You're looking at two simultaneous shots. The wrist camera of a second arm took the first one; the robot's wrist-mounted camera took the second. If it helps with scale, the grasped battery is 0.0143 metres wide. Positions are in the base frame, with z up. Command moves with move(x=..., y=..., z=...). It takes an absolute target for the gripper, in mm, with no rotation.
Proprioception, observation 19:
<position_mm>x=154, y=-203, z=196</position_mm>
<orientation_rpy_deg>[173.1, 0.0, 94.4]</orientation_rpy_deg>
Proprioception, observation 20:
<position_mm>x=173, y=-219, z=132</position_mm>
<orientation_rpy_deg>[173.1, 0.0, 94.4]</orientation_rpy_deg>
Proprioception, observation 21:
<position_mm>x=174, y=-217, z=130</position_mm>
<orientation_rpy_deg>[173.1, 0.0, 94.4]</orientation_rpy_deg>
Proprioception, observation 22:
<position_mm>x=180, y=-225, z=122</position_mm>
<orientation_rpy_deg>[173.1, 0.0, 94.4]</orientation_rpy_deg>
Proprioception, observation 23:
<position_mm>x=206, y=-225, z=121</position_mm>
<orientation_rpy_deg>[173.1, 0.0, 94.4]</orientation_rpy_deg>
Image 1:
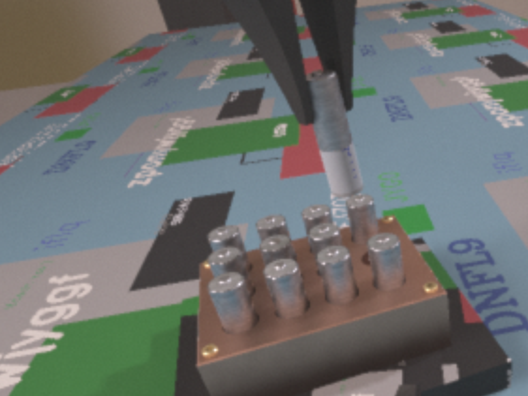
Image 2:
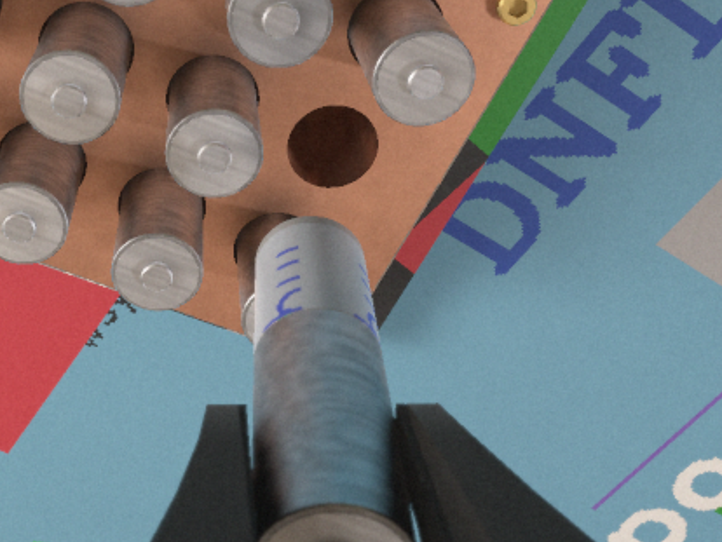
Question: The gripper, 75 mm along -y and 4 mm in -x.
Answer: move(x=202, y=-300, z=121)
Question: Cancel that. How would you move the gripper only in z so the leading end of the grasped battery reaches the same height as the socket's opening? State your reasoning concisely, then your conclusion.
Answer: Now at x=206, y=-225, z=121
Move by x=0, y=0, z=-39
x: 206 + 0 = 206
y: -225 + 0 = -225
z: 121 - 39 = 82
Final answer: move(x=206, y=-225, z=82)
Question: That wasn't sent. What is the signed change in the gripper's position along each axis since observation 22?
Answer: x=26, y=0, z=-1
